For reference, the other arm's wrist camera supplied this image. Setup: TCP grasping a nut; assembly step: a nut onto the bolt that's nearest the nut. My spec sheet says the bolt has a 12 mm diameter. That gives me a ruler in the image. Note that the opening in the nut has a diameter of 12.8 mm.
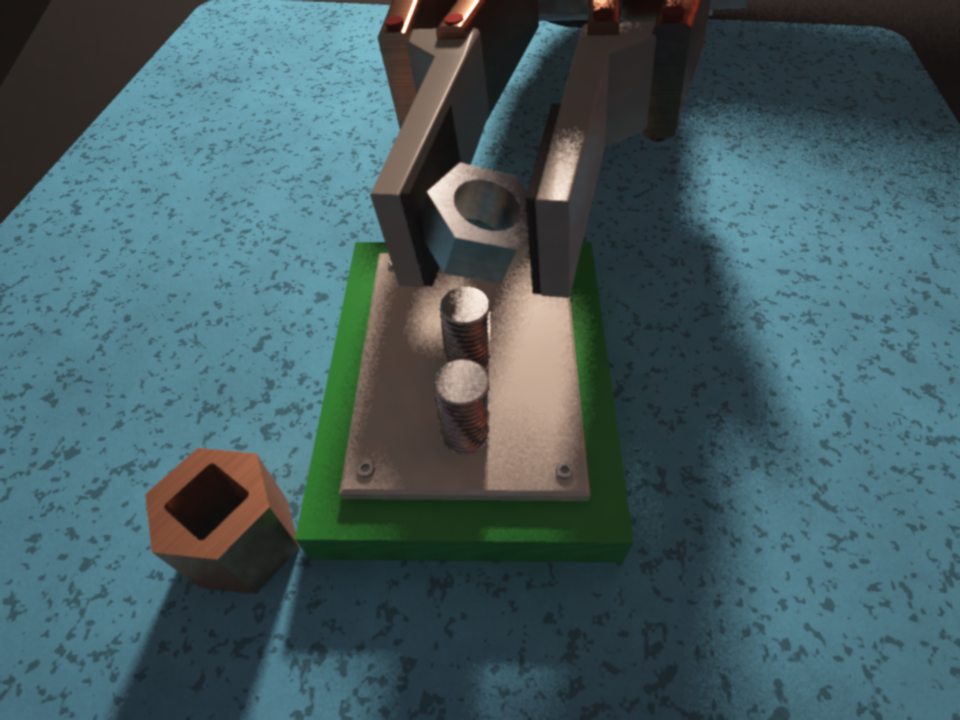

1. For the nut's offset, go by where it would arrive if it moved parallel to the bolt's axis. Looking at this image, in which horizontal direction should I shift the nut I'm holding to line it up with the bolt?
To the left.
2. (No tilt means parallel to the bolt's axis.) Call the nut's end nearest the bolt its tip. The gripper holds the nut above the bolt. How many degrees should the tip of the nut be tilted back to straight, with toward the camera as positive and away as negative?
+5°
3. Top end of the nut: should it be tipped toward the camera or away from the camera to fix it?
away
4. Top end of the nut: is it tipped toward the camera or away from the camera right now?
toward
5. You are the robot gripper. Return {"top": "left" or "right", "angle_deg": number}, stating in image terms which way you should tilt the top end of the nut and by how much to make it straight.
{"top": "left", "angle_deg": 15}
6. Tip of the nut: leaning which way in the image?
Left
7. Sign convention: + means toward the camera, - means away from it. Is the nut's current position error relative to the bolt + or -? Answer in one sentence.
The error is +.
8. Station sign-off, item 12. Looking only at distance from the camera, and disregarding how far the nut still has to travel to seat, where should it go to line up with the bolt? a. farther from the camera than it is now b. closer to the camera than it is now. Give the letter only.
a
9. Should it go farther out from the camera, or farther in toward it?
Farther out from the camera, 4.2 mm.
